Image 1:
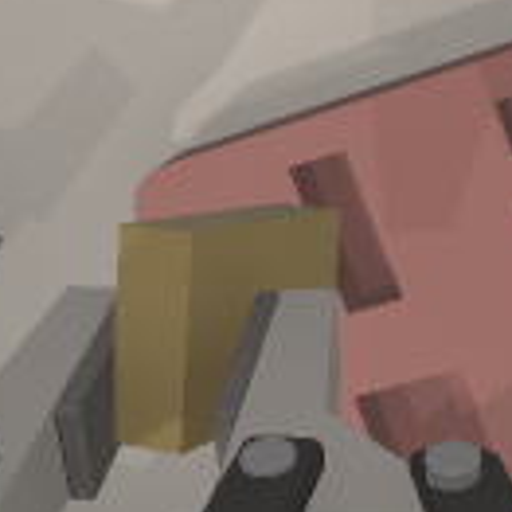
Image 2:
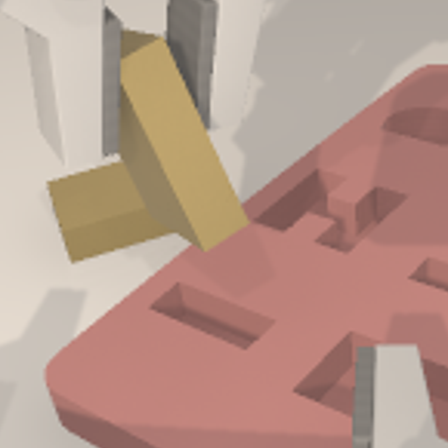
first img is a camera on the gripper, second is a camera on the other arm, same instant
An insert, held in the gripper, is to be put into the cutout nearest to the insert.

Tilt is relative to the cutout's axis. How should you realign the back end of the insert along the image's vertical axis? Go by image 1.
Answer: Tilt it down

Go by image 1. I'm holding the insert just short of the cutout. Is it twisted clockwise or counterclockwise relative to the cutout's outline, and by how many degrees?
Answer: Clockwise, 21.0 degrees.

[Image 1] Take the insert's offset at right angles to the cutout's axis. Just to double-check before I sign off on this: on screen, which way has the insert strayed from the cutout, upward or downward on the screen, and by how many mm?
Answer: Downward, 1.0 mm

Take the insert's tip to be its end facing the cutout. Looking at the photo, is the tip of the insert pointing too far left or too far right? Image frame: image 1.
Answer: It's pointing too far right.

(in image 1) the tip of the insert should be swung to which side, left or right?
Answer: left
